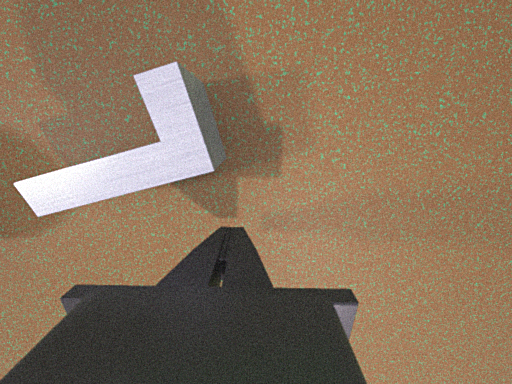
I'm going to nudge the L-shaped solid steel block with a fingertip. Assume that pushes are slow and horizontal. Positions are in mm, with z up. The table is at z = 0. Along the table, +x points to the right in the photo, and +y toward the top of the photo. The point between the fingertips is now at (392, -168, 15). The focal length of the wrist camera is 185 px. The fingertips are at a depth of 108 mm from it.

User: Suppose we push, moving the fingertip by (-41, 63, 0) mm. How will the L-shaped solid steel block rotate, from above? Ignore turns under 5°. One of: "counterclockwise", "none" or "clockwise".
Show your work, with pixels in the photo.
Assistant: The push goes from (232, 235) to (139, 119).
In the photo, it goes mostly up.
The center of mass is at (145, 156).
The push's line passes right of the center of mass.
Pushing up, right of the center of mass, turns it counterclockwise.
Answer: counterclockwise
